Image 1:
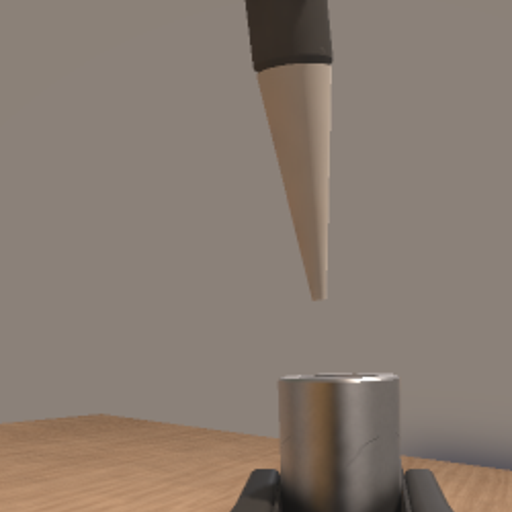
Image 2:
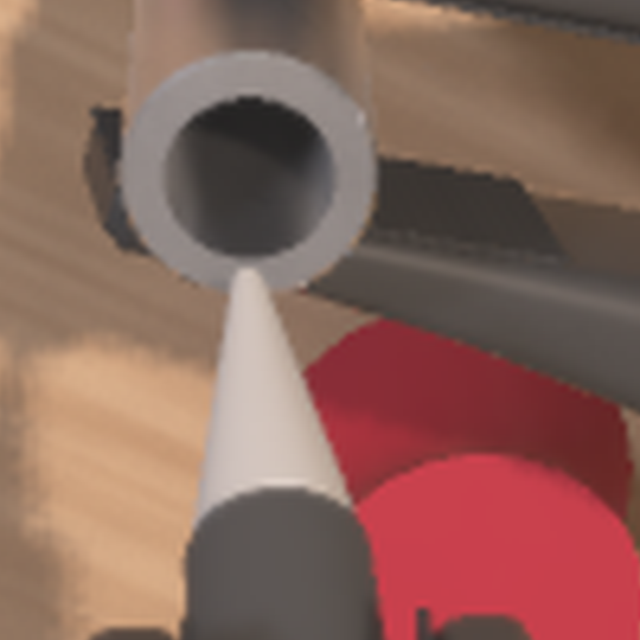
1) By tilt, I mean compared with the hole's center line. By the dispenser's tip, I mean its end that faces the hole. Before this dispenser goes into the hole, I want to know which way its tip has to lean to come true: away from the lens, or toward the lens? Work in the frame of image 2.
Away from the lens

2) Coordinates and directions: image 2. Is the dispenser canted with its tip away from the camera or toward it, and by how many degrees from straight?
Tip toward the camera, 6°

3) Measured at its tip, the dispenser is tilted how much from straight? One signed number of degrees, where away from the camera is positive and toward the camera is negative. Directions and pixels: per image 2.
-6°

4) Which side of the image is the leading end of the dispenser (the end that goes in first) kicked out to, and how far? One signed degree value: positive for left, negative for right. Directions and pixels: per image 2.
3°

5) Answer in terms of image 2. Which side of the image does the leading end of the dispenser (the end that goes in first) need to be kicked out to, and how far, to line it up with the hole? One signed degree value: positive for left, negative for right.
-3°

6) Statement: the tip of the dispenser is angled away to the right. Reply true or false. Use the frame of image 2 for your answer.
false

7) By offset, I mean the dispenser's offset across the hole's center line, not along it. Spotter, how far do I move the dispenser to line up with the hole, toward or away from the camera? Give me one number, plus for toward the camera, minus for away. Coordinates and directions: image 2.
+2.7 mm

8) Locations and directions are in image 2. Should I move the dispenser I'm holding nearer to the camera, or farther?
I should move it nearer.
